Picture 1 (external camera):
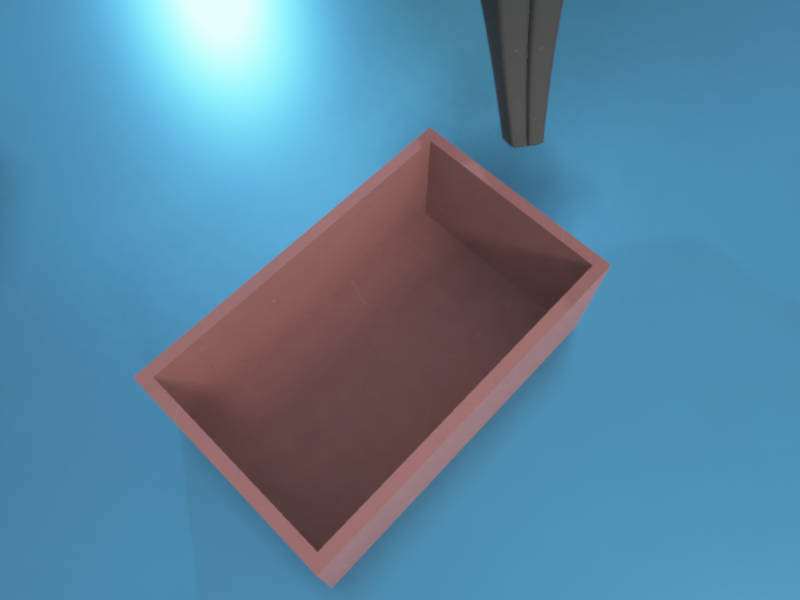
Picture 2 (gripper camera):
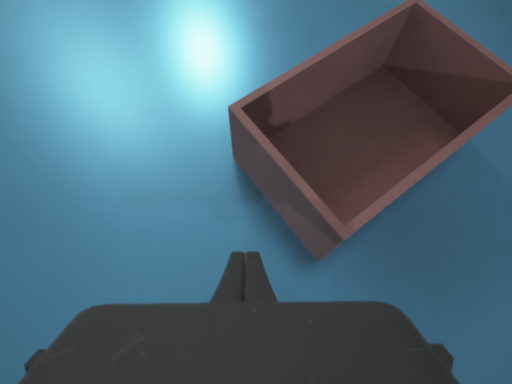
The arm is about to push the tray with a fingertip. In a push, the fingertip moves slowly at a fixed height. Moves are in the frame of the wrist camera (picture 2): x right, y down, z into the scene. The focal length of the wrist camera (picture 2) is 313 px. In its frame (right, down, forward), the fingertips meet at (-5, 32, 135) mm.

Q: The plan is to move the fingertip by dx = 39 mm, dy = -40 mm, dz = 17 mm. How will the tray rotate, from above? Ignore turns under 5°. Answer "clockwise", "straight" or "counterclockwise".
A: straight

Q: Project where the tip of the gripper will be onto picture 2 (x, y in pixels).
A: (325, 175)
